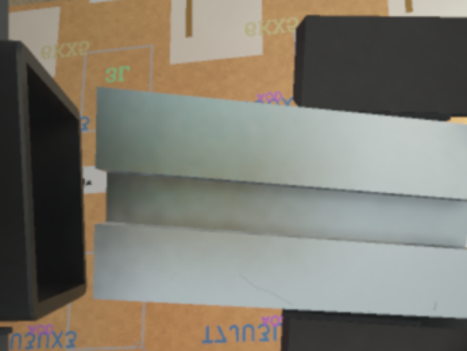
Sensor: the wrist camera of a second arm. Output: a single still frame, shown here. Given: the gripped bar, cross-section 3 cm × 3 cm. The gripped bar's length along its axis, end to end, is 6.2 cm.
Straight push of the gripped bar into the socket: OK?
No. Tilt the gripped bar's tail end 4° toward the top of the picture and 2° away from the viewer, pivoting on its tip. Twist it 4° clockwise, as seen from its tail end. Move the gripped bar 7 mm toward the viewer. Then push it straight in.
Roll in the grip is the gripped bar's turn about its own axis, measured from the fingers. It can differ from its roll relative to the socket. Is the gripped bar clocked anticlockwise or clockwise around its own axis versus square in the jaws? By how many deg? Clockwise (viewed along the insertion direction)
clockwise, 8°
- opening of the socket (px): (61, 196)
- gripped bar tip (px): (113, 197)
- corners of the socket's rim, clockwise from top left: (26, 61), (78, 120), (84, 283), (37, 303)
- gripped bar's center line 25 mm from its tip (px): (256, 208)
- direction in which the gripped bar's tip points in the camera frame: [-0.99, -0.05, -0.12]
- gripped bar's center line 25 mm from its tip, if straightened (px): (256, 199)
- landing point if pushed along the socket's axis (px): (71, 197)
